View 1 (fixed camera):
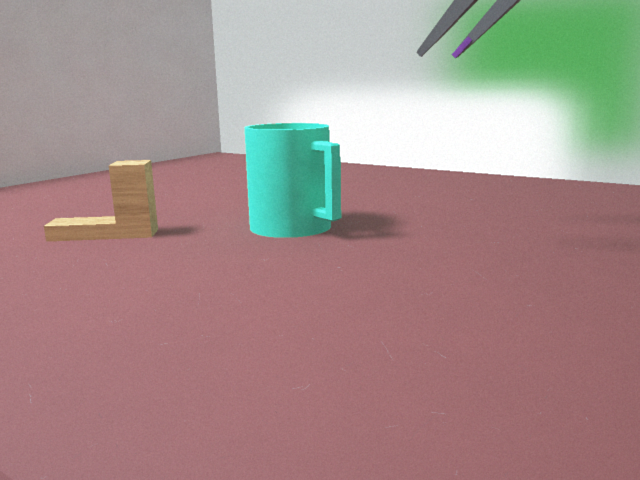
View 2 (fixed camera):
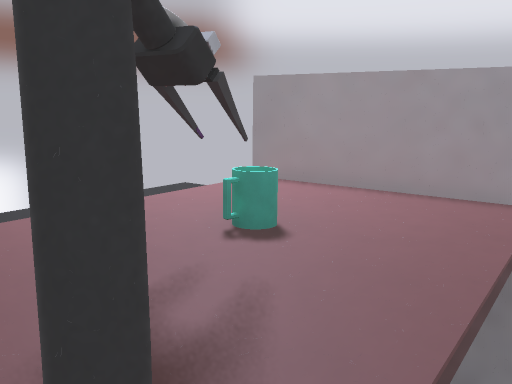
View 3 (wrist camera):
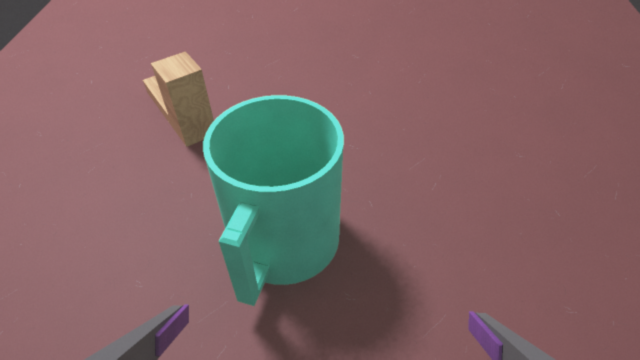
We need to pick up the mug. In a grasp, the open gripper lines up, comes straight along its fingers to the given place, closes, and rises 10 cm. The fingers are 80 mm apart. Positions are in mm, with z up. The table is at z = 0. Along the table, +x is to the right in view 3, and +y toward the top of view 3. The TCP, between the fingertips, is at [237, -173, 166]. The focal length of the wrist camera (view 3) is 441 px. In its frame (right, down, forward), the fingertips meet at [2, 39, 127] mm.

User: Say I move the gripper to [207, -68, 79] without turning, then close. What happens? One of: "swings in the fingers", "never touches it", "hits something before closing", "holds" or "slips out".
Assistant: holds

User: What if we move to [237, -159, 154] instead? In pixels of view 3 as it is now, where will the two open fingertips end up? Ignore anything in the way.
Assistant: [206, 288] and [449, 294]

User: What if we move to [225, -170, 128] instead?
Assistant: [183, 350] and [406, 356]

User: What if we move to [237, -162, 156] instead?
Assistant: [202, 293] and [453, 299]

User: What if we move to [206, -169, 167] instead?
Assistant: [85, 300] and [358, 306]
